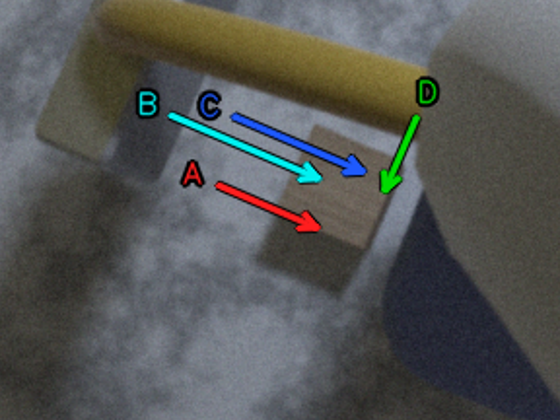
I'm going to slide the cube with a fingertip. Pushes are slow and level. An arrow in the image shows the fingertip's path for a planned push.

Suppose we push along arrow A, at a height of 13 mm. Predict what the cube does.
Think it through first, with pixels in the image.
The push goes from (218, 185) to (316, 227).
In the image, it goes mostly right.
The center of mass is at (342, 189).
The push's line passes below the center of mass.
Pushing right, below the center of mass, turns it counterclockwise.
Answer: It slides, and turns counterclockwise by about 35° (seen from above).
